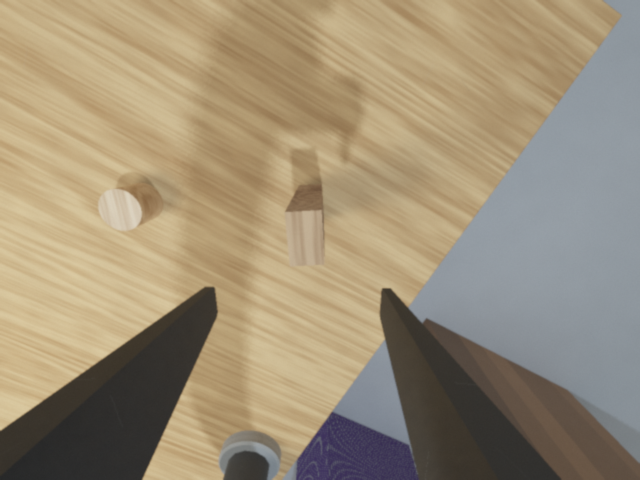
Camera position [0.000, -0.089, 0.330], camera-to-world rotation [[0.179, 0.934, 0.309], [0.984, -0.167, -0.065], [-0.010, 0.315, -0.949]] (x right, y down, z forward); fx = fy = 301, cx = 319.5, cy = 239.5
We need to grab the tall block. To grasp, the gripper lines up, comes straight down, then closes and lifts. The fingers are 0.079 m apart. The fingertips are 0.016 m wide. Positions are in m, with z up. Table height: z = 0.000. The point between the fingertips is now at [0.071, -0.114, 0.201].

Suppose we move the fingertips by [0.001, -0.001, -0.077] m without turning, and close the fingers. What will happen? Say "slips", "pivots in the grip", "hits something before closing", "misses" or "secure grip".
secure grip

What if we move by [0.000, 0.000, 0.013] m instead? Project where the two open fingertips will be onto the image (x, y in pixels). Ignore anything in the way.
[206, 314] and [385, 316]

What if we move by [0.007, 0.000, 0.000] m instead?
[220, 311] and [381, 313]

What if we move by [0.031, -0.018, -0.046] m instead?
[226, 309] and [345, 310]

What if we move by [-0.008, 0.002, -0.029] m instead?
[233, 261] and [373, 262]
